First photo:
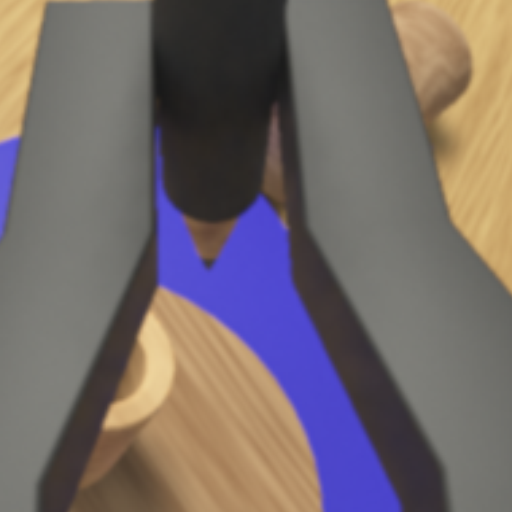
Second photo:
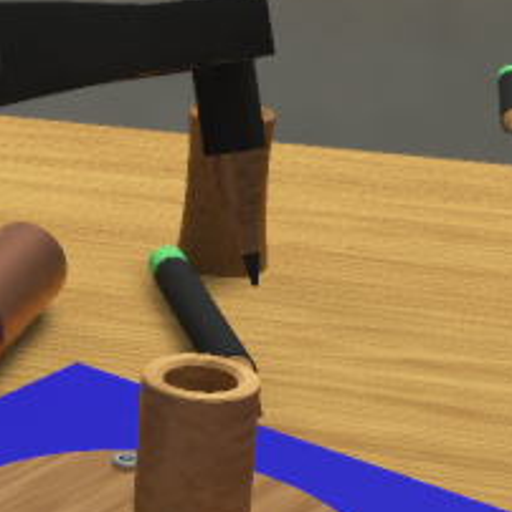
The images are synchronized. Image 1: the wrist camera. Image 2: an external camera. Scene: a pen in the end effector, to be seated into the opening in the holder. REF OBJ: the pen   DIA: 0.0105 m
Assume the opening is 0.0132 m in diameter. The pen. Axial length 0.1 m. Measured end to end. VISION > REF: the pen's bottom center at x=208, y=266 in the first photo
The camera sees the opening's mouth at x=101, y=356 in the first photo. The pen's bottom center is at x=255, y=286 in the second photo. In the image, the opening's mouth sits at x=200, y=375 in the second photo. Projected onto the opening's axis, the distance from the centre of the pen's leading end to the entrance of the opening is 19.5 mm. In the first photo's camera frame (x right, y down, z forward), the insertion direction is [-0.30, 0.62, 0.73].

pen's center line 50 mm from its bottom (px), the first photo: x=219, y=11
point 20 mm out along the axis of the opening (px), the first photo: x=141, y=290
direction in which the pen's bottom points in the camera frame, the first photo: [0.00, 0.56, 0.83]
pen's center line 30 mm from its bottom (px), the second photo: x=229, y=109
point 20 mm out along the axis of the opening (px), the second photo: x=208, y=267
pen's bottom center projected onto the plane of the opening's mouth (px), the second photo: x=246, y=393
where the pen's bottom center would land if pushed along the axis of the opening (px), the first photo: x=163, y=331
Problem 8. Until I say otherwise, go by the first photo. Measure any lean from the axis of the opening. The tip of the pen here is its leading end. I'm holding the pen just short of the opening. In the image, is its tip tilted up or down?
Up
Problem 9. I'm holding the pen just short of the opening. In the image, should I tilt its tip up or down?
Down
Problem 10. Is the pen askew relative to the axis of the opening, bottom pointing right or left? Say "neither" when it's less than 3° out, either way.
right
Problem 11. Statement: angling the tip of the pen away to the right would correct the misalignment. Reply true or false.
false
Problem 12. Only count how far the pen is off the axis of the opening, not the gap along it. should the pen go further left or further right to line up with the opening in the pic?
further left
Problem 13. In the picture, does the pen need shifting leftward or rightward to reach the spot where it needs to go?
It needs shifting leftward.
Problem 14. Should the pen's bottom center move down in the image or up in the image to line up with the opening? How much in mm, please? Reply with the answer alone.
down, 5.1 mm
